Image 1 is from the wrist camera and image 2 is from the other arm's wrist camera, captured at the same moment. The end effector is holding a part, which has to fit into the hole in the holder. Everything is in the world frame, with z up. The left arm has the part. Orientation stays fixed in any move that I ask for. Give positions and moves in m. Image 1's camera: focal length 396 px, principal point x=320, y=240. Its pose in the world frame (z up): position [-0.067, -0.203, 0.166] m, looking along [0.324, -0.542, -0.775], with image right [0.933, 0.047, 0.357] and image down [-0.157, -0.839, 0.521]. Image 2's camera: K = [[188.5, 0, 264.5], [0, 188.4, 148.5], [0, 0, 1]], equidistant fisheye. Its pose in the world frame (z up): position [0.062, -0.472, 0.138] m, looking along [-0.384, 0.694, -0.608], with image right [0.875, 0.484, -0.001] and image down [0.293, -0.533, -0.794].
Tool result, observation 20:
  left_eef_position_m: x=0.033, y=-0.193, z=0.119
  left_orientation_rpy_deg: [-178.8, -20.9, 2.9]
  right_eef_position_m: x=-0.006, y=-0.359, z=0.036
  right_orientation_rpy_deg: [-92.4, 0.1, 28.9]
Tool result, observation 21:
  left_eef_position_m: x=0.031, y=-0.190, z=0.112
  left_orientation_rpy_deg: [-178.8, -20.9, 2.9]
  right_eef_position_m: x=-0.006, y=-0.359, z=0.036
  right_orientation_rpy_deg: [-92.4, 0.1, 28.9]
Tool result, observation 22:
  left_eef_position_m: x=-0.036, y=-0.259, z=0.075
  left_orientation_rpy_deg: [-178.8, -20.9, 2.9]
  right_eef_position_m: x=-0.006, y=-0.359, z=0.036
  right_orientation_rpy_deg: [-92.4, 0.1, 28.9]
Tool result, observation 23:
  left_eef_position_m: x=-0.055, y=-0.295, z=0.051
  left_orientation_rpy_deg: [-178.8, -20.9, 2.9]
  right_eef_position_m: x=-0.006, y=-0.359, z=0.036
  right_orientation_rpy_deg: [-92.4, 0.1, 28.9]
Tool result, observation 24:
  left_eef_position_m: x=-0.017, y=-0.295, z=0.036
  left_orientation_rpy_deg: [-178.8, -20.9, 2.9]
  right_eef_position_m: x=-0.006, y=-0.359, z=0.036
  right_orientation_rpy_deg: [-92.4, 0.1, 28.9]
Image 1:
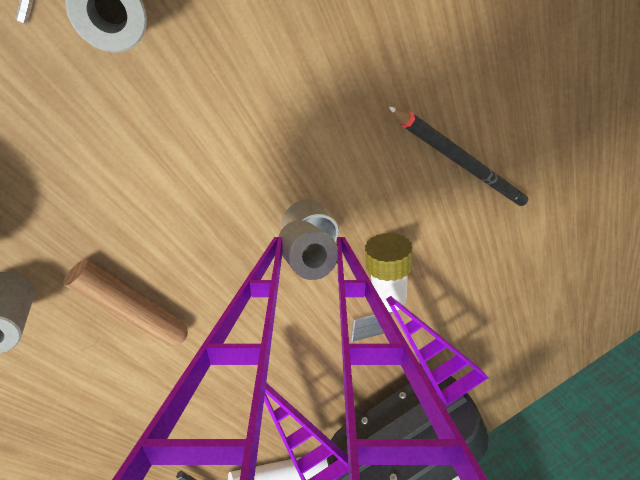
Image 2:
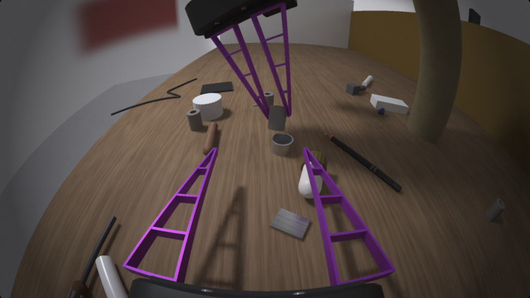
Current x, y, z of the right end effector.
x=-0.006, y=-0.359, z=0.036
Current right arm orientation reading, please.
[-92.4, 0.1, 28.9]
